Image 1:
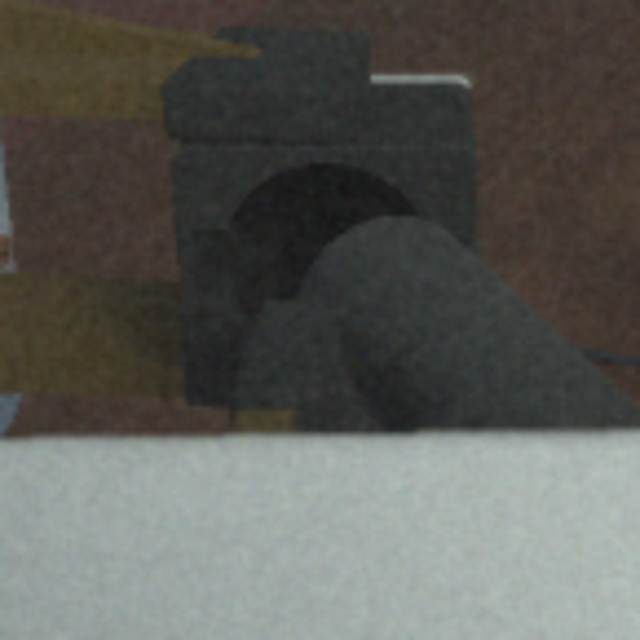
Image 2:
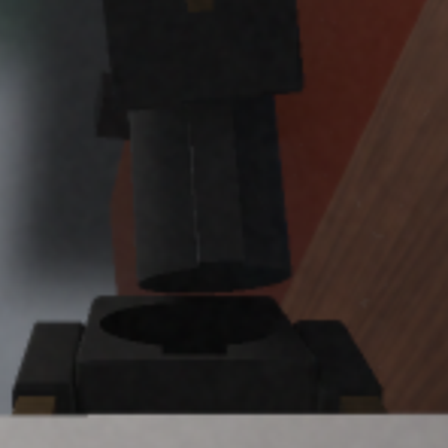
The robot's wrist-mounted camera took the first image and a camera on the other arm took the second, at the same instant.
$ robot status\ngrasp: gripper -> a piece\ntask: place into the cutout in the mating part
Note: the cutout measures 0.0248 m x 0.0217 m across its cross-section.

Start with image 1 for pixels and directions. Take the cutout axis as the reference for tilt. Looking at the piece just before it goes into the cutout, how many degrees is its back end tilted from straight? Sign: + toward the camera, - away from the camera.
+6°

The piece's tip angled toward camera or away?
away

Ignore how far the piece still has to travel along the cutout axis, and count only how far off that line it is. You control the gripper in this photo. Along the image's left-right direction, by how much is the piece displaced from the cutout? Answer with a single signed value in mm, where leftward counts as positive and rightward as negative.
-6.7 mm

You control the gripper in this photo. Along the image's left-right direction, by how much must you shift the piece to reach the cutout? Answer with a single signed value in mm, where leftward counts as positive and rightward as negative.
+6.7 mm

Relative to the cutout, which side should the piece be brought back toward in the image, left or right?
Left

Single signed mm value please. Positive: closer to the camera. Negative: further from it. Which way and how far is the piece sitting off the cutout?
-2.7

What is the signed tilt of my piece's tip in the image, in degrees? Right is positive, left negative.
-21°
